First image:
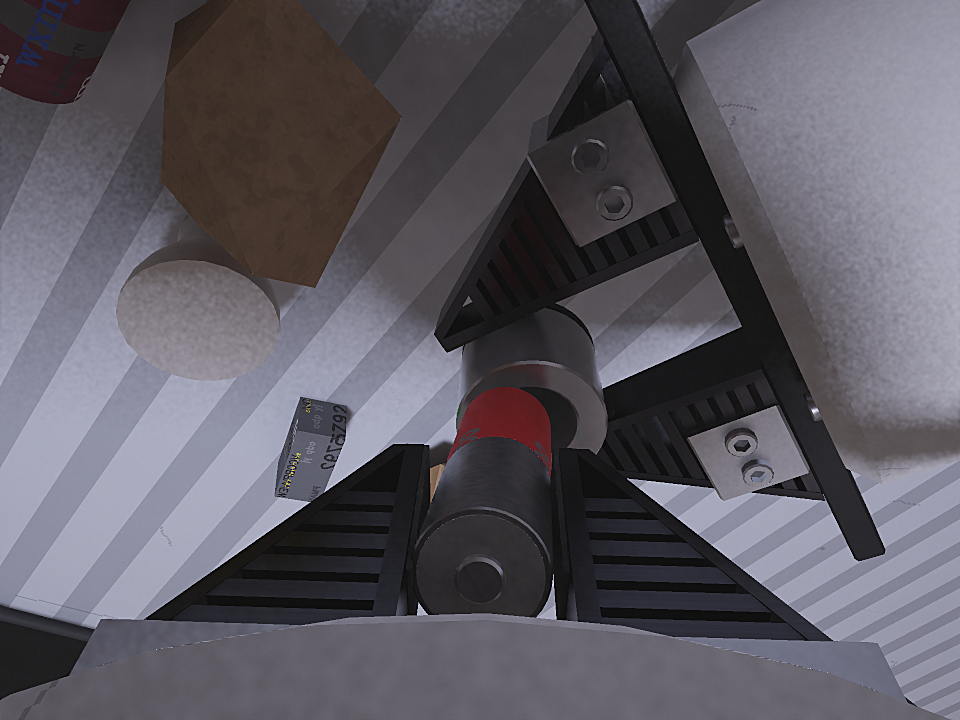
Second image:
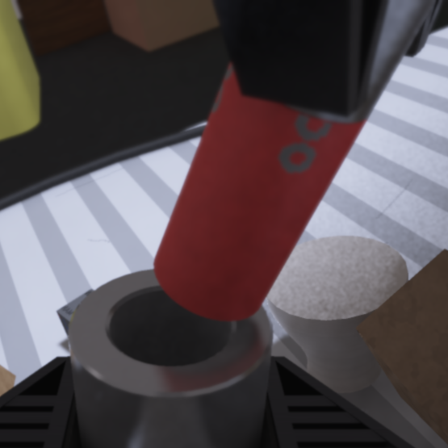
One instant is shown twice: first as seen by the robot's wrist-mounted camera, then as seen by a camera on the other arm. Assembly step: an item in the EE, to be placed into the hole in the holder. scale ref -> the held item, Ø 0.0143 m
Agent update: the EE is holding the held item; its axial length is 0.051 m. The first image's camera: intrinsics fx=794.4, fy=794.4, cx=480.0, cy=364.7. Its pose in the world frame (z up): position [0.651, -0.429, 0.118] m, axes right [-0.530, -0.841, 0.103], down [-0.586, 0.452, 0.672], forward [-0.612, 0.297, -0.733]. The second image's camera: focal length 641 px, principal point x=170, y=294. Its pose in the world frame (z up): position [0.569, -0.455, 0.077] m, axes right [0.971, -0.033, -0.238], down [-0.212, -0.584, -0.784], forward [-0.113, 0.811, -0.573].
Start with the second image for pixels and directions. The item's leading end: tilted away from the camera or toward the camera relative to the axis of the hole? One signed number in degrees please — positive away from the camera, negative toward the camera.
6

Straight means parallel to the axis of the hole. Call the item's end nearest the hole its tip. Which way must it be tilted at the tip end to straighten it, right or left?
right

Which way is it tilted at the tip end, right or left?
left

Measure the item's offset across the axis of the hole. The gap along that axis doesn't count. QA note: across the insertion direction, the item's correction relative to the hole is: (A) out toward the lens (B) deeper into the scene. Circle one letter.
A

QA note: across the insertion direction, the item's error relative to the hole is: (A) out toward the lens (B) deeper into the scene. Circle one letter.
B

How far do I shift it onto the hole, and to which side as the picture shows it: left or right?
4.5 mm to the left

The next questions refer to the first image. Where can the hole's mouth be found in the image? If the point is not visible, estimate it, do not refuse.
x=531, y=427

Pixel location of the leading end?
x=506, y=429

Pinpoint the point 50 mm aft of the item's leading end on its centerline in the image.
x=480, y=575

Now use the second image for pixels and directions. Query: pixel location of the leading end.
x=208, y=280

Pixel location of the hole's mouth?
x=170, y=322

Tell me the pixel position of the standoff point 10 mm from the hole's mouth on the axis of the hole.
x=170, y=253

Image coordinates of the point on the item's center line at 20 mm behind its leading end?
x=274, y=140

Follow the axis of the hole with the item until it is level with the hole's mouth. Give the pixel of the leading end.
x=207, y=311

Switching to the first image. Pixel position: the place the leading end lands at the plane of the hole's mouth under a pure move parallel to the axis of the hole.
x=506, y=412
